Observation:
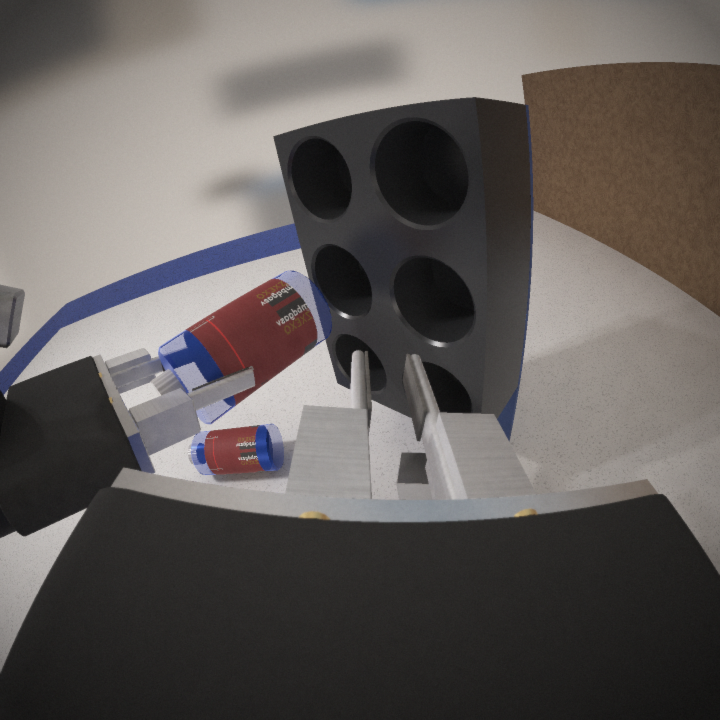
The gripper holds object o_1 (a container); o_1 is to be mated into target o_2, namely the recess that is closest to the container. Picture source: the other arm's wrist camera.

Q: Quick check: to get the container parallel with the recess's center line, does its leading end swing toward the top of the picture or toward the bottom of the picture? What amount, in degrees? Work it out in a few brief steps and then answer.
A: Leading end at [305, 305]
50 mm back along its center line: [243, 345]
If it were straight, that would be at [243, 345]
The difference has a component of 0.1 px toward the bottom of the picture
At about 1.7 px/mm, that's 0.1 / 1.7 = 0.1 mm
Its back end leans asin(0.1 / 50) = 0° that way
Final answer: 0°
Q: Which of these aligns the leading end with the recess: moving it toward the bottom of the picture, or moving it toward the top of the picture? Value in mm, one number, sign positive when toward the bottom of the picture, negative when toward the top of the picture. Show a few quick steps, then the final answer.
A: Leading end at [305, 305], recess at [339, 283]
Gap along the axis ≈ 32.6 mm
Pushed straight in, it lands at [340, 283]
Its miss has a component of 0.8 px toward the bottom of the picture
Scale that way ≈ 1.42 px/mm
Offset = 0.8 / 1.42 = 0.6 mm
Final answer: -0.6
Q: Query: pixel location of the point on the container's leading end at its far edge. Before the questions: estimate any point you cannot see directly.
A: [291, 313]
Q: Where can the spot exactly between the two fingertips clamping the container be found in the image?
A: [227, 360]
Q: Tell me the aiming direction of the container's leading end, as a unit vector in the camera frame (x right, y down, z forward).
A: [0.65, -0.53, 0.54]
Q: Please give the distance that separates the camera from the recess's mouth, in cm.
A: 24.8 cm
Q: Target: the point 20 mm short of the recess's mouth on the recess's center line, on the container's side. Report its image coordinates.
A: [319, 295]
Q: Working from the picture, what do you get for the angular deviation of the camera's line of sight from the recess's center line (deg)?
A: 53
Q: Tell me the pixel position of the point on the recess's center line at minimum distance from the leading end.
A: [305, 304]
